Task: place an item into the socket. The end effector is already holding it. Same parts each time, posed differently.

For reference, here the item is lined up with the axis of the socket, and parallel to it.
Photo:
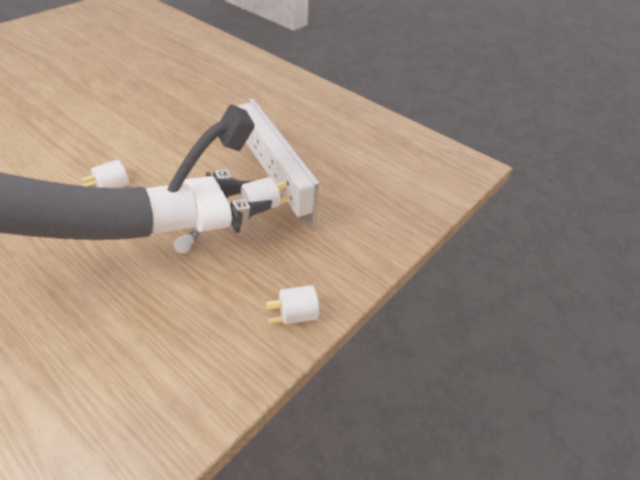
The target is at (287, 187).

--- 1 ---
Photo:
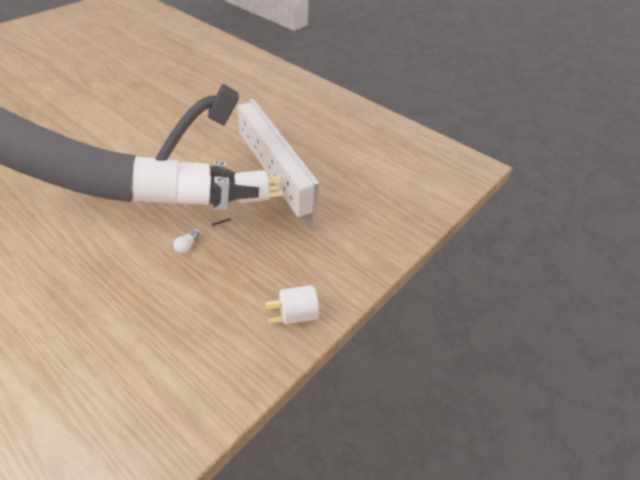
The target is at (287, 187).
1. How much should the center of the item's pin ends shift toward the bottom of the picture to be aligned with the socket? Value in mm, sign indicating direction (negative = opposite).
8.1

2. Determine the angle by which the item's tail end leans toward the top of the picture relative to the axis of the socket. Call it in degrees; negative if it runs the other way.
9.9

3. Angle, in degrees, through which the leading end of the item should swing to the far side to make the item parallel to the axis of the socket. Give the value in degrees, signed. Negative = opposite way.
11.3

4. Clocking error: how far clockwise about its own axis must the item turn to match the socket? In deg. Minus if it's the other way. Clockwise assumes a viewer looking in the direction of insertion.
18.8

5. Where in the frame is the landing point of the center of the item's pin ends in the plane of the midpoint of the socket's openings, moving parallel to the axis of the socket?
(287, 181)

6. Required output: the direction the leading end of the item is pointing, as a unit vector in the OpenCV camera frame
[0.98, -0.12, 0.18]

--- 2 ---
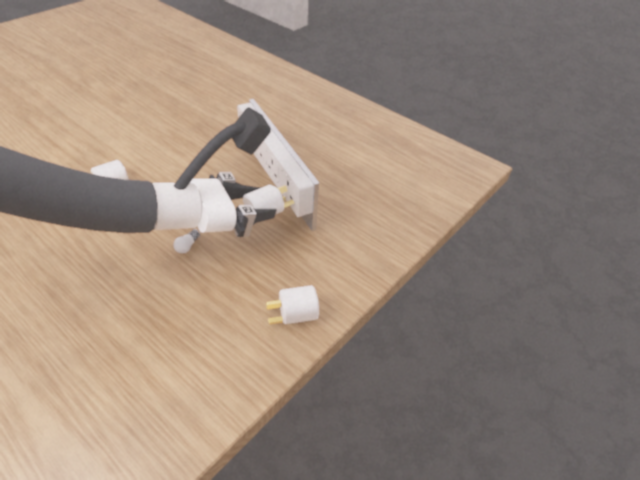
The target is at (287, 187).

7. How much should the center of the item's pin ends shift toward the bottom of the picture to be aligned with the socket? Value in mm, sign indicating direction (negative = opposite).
-6.8

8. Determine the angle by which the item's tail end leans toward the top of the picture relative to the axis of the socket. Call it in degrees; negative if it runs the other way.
-6.2

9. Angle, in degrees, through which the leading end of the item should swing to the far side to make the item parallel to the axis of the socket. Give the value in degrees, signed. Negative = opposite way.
-6.2

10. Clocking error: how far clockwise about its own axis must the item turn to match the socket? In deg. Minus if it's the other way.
22.6

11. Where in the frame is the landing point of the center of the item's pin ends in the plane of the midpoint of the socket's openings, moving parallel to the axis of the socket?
(290, 192)

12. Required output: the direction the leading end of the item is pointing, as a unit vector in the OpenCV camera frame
[0.81, -0.40, 0.44]

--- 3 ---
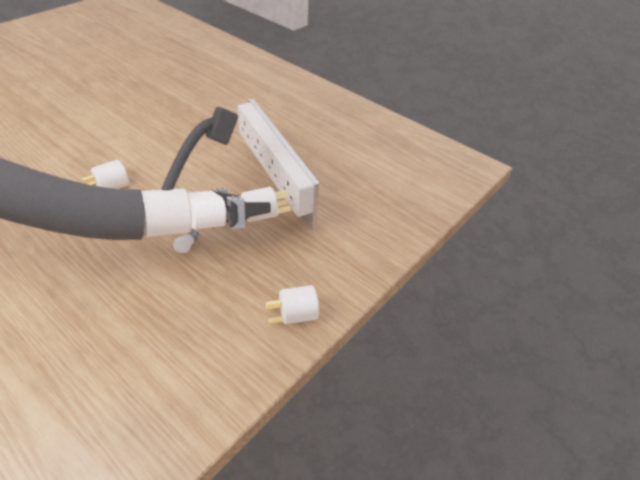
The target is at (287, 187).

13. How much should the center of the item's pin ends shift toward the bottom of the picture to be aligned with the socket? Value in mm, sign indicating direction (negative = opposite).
-13.9

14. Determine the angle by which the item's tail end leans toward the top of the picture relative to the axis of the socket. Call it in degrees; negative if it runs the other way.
4.3

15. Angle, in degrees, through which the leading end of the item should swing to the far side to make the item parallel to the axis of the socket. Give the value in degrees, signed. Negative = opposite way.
9.5

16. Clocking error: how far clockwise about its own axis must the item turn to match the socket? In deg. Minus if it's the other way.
18.1

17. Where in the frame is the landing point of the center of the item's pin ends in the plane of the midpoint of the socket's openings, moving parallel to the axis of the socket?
(294, 196)

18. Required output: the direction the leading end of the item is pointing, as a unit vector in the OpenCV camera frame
[0.95, -0.22, 0.20]
